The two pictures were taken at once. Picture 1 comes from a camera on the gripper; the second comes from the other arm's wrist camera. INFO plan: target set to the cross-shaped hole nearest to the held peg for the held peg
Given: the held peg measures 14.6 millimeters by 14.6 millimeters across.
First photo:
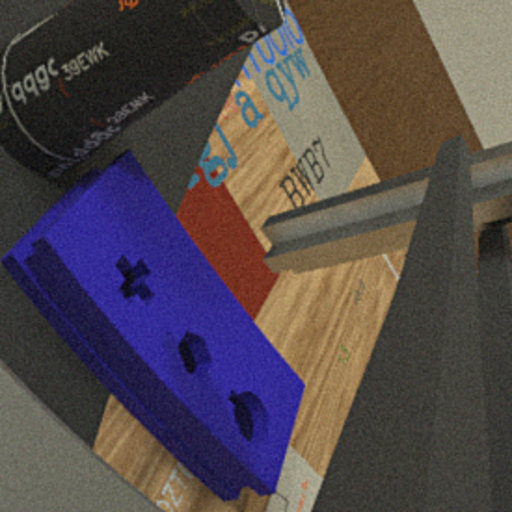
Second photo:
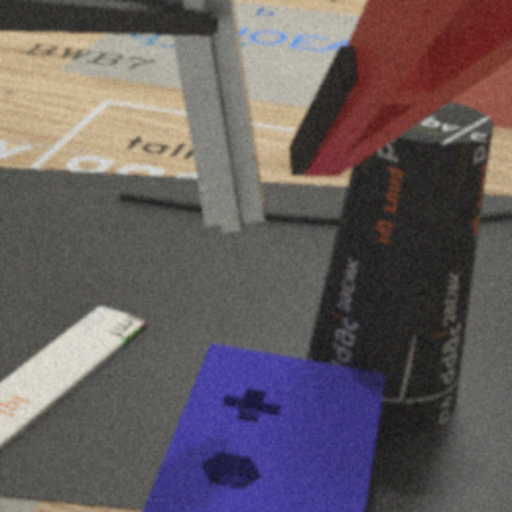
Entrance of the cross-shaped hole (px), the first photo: (135, 280)
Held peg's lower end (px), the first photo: (281, 245)
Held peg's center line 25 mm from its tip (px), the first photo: (364, 223)
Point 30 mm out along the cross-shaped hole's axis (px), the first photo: (210, 250)
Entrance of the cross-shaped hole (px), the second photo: (251, 405)
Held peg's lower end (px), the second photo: (235, 220)
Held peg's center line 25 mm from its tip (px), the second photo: (220, 124)
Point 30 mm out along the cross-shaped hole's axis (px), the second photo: (262, 310)
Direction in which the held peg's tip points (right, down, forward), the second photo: [0.22, 0.88, 0.41]
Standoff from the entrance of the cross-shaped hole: 55.5 mm
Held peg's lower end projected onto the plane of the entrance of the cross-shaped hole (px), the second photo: (217, 403)
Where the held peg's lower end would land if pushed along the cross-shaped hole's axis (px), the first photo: (126, 305)

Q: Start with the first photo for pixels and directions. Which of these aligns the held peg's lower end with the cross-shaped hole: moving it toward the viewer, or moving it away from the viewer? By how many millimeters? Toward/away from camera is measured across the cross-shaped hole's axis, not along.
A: Away, 7.3 mm

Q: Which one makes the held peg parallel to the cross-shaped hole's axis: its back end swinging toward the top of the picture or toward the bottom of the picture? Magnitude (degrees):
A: Up, 4°

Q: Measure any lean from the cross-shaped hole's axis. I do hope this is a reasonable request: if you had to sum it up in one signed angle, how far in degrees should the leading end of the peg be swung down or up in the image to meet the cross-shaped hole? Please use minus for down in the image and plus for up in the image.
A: -4°

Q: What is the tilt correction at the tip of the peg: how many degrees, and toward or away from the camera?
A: 14° toward the camera

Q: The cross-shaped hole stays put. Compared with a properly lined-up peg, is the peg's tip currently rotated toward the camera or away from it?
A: The tip is rotated 14° away from the camera.

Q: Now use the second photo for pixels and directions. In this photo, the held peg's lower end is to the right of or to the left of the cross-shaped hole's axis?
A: Left

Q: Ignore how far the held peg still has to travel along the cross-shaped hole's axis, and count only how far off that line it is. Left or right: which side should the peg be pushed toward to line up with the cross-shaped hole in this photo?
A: right
